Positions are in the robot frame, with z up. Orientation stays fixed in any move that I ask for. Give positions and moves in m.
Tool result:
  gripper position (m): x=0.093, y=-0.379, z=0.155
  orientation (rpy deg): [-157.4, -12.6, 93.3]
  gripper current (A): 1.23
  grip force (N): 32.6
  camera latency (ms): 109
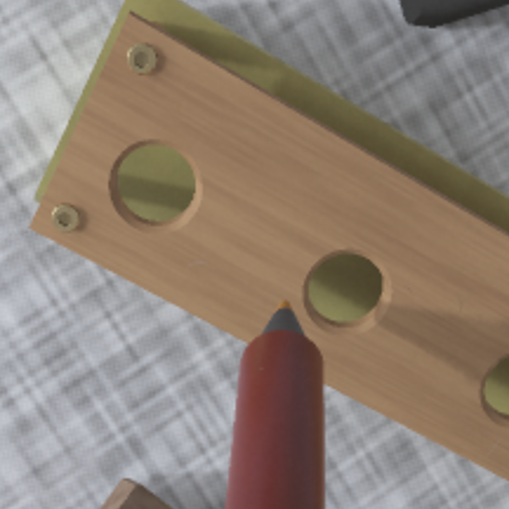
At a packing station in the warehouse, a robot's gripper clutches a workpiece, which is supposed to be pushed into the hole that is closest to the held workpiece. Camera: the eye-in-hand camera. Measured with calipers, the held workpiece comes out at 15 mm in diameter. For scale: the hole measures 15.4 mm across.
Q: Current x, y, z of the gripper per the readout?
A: x=0.093, y=-0.379, z=0.155
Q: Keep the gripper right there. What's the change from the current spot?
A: x=0.000, y=0.000, z=0.000
